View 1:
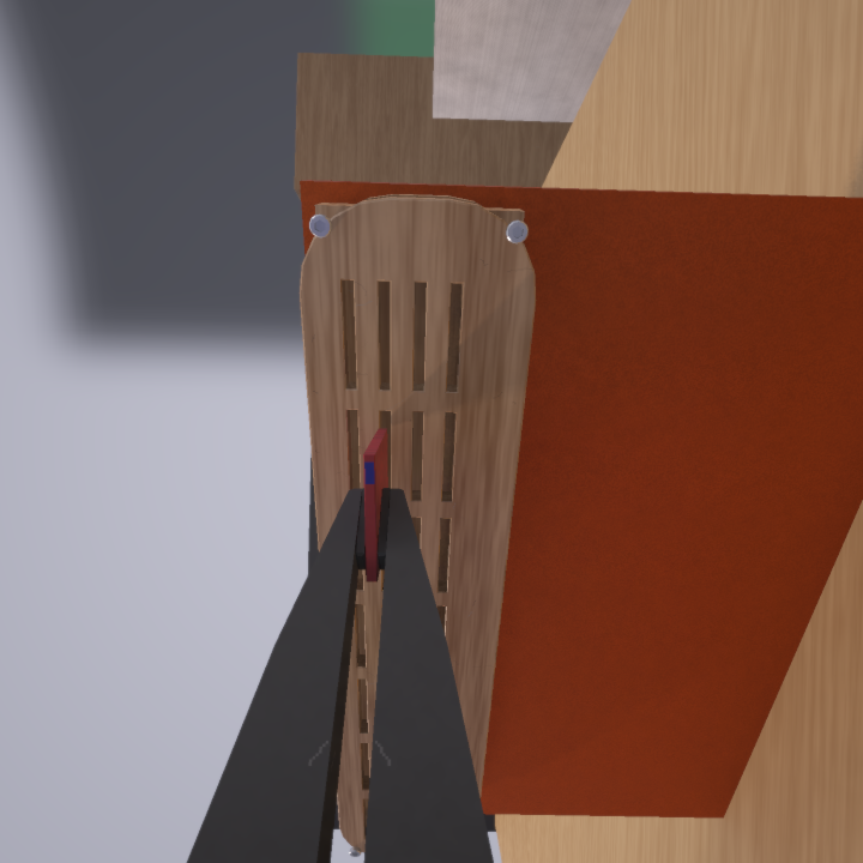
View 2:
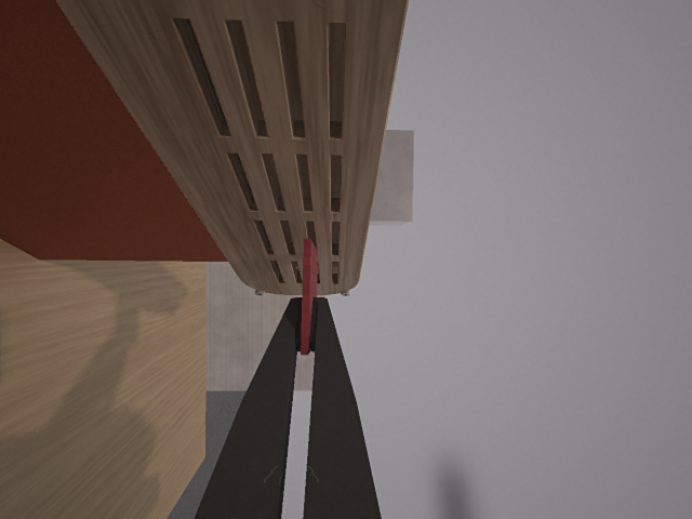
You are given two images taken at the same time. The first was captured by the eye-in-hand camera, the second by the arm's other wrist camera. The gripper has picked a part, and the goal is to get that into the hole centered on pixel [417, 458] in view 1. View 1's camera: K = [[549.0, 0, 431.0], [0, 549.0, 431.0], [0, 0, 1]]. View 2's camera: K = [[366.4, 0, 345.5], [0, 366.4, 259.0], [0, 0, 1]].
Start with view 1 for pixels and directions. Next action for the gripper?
Swing the part's rear end 17° away from the camera, pivoting on its leading end. Shift the part 7.5 mm right and 4.3 mm towards the camera. Then guide it straight in.
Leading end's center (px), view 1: [383, 478]
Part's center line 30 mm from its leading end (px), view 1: [371, 516]
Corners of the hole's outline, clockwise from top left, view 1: [412, 411], [423, 412], [421, 500], [411, 500]
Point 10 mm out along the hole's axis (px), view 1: [416, 479]
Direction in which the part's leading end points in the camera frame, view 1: [-0.01, -0.15, 0.99]
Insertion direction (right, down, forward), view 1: [0.00, -0.43, 0.90]
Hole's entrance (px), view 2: [288, 239]
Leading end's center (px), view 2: [311, 245]
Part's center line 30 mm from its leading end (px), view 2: [309, 342]
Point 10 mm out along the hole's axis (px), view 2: [286, 268]
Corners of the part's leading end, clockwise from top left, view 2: [303, 238], [310, 238], [317, 250], [311, 250]
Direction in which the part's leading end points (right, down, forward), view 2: [0.01, -0.99, 0.12]
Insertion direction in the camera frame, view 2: [0.00, -0.91, 0.41]
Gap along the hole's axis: 3.6 mm
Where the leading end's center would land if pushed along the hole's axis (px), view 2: [311, 234]
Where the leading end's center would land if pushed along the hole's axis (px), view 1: [384, 470]
